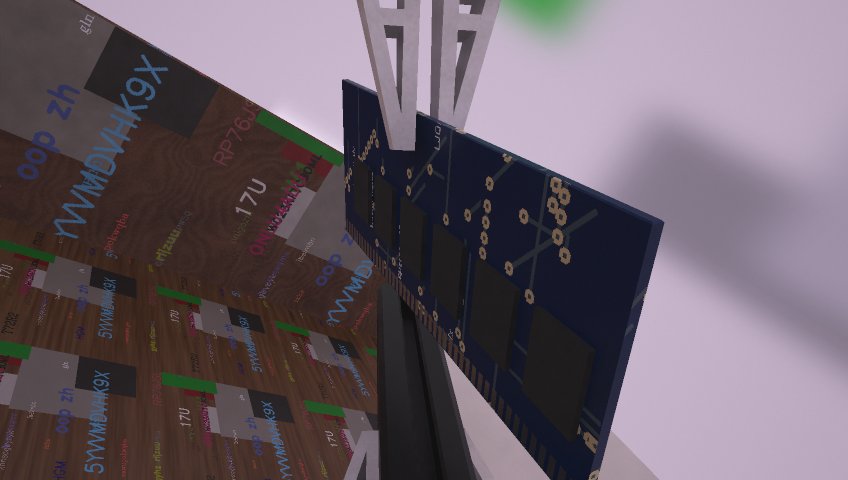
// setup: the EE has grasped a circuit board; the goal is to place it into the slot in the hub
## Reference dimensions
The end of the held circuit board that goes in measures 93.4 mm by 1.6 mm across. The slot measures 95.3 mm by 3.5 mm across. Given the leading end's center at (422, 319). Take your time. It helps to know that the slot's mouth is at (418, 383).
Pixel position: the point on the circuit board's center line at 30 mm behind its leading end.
(429, 174)

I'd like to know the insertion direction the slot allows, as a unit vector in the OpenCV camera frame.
[-0.04, 0.95, 0.30]

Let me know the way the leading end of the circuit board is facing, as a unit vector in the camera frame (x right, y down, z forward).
[-0.04, 0.91, 0.42]

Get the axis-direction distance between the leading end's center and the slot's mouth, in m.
0.015 m

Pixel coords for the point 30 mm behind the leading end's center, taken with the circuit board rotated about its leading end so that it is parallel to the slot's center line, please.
(429, 169)

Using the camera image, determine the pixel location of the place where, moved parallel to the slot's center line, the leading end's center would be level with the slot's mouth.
(420, 384)

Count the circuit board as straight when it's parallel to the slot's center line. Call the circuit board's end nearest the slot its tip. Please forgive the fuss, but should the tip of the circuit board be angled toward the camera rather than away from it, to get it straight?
Yes

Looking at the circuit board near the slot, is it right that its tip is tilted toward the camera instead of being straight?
No

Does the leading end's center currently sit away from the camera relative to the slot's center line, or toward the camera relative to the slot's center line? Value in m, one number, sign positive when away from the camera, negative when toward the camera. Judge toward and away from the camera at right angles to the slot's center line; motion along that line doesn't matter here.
0.000

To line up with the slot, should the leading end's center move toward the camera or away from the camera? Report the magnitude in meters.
0.000 m

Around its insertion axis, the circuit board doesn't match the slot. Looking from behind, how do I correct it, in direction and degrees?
Clockwise by 20.8°

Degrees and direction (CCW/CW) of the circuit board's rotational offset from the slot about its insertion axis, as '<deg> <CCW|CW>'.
20.8 CCW

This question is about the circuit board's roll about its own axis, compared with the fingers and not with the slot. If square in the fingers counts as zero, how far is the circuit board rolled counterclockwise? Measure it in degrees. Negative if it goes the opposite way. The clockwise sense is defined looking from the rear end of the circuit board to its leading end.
+17.4
